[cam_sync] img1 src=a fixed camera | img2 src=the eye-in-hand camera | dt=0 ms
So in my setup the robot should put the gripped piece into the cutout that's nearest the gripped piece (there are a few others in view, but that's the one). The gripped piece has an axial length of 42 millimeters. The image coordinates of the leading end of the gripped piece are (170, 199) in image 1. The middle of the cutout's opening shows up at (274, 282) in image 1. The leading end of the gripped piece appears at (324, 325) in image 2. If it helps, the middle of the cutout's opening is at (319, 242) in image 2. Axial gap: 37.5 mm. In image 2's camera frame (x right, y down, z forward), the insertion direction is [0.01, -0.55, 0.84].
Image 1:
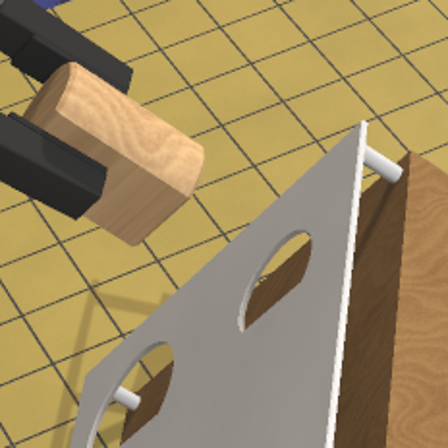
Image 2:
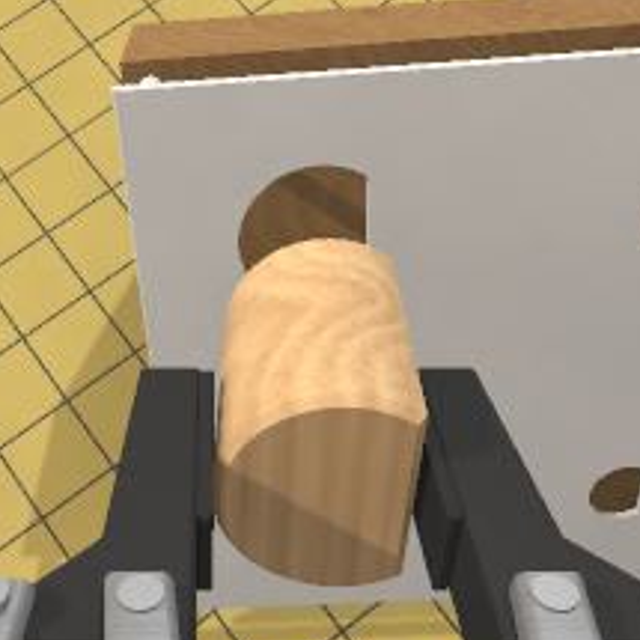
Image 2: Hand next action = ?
Swing the gripped piece's rear end 2° right, pivoting on its leading end. Turn it 4° counterclockwise, as seen from its rear end. Move the gripped piece 1.8 mm right and 4.2 mm farther from the camera. Then slide it straight in.
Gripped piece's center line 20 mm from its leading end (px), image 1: (108, 159)
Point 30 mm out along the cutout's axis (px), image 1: (184, 228)
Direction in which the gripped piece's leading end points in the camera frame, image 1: [0.80, 0.49, 0.35]
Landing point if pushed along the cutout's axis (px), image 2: (307, 225)
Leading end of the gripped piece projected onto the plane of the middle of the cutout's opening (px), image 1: (284, 268)
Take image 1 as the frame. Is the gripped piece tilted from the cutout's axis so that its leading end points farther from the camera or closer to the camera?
Closer
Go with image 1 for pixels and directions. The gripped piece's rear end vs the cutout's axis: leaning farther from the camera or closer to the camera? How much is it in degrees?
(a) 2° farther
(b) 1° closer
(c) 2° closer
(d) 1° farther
a
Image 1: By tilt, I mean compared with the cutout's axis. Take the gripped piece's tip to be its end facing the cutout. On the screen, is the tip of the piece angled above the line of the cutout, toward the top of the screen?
No
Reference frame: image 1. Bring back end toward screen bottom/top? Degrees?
Toward screen bottom, 2°
